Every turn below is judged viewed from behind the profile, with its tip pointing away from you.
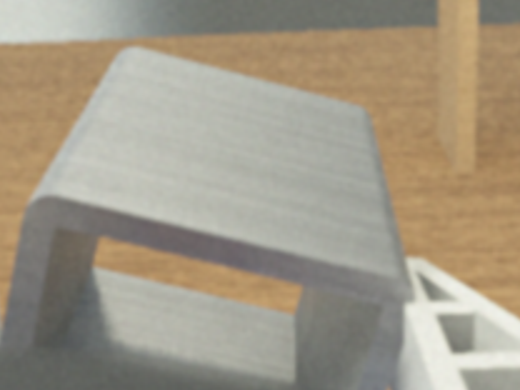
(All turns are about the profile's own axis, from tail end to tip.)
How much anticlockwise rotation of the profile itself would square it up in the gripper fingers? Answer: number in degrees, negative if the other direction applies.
17
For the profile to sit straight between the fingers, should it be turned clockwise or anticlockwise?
Anticlockwise
